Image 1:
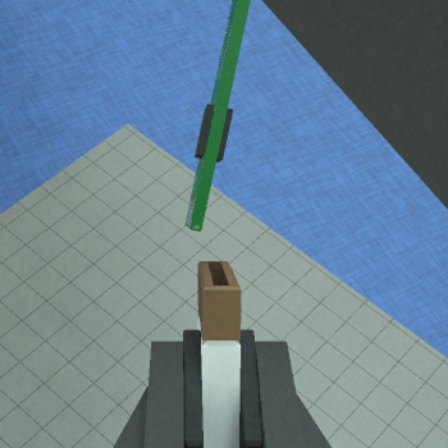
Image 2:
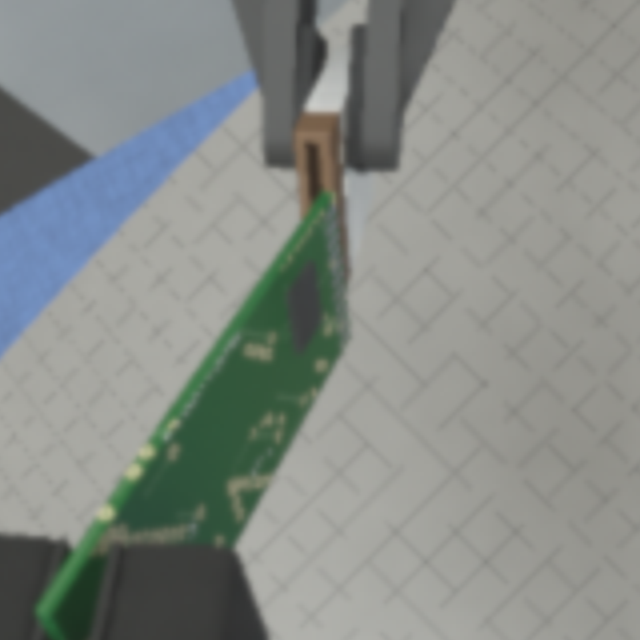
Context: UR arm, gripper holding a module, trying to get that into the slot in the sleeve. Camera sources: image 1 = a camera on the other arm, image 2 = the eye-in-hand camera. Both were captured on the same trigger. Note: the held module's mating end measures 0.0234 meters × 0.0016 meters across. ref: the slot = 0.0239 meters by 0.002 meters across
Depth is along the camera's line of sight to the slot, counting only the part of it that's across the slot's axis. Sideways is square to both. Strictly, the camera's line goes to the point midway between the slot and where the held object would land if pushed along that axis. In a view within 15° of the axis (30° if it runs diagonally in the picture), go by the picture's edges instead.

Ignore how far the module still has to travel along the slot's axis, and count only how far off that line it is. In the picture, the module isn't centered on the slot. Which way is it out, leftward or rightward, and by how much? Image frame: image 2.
Rightward, 4.4 mm

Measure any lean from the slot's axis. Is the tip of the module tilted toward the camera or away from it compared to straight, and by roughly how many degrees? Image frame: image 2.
Toward the camera, 8°

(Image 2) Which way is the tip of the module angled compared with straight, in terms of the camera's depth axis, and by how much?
Toward the camera, 8°

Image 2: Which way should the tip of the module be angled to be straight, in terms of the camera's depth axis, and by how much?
Away from the camera, 8°

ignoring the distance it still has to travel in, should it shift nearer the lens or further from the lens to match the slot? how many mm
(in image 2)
nearer the lens, 1.6 mm

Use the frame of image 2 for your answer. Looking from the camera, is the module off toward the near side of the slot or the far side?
Far side

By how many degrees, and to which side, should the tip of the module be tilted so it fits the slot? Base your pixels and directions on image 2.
10° to the left

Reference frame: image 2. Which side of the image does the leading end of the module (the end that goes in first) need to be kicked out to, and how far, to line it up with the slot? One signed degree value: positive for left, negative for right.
10°
